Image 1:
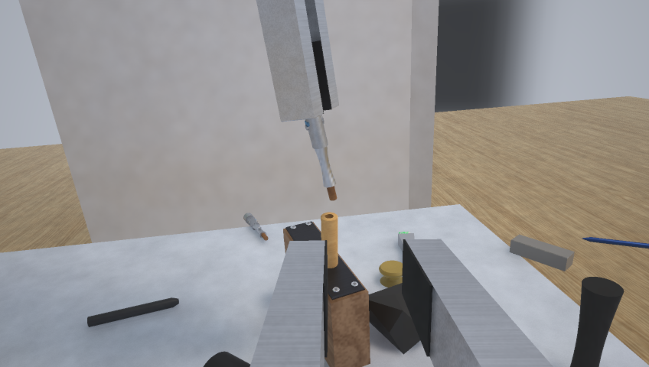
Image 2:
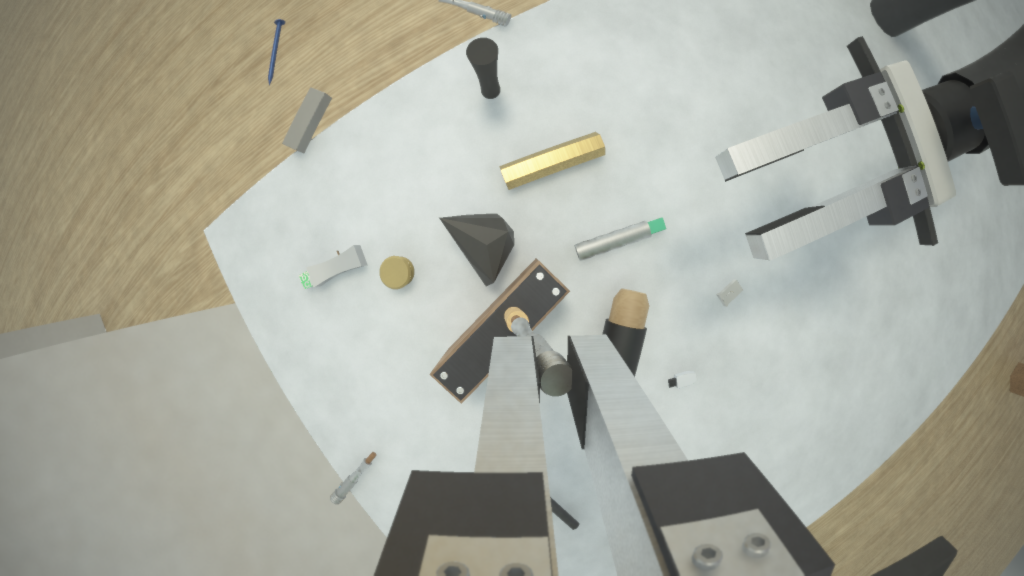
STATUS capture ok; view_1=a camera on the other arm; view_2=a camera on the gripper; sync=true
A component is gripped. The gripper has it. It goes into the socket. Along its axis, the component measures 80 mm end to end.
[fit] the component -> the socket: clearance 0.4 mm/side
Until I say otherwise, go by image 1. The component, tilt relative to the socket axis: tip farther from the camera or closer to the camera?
Farther

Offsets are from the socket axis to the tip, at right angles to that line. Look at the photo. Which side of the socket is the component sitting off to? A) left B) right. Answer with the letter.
B

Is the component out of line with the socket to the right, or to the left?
right

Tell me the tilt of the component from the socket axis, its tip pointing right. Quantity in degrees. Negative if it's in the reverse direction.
12

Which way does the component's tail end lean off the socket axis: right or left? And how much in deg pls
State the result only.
Left, 12°

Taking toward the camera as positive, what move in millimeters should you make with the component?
0.8 mm

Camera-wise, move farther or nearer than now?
Nearer
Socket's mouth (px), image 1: (329, 216)
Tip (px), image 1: (333, 198)
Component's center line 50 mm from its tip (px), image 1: (317, 134)
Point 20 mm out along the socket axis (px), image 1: (328, 191)
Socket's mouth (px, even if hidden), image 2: (517, 322)
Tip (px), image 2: (515, 320)
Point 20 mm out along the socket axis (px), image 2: (520, 326)
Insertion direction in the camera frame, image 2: [-0.04, -0.01, 1.00]
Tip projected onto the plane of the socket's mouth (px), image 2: (514, 317)
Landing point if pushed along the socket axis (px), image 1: (333, 215)

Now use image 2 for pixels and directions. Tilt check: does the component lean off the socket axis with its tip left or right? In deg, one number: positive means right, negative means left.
-7

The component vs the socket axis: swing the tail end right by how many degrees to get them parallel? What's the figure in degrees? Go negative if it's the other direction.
-7
